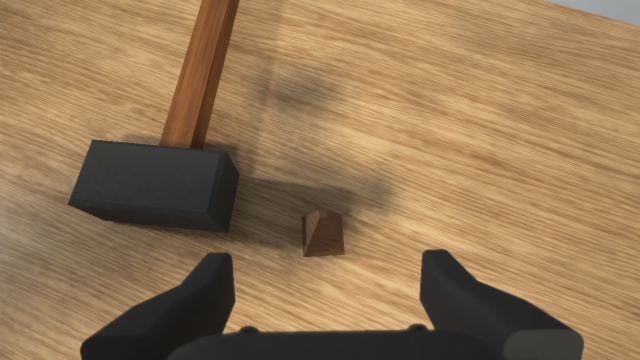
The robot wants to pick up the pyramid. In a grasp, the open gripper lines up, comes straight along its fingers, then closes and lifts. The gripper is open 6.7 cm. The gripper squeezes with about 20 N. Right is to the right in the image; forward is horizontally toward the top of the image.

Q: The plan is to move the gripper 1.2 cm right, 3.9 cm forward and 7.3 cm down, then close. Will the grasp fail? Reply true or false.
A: false

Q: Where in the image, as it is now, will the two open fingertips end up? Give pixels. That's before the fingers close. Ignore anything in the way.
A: (288, 223) and (401, 221)

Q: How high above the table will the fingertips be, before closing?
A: 3.8 cm

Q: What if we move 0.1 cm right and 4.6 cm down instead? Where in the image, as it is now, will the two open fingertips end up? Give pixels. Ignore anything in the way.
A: (259, 289) and (398, 287)

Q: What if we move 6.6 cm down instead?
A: (262, 291) and (388, 290)
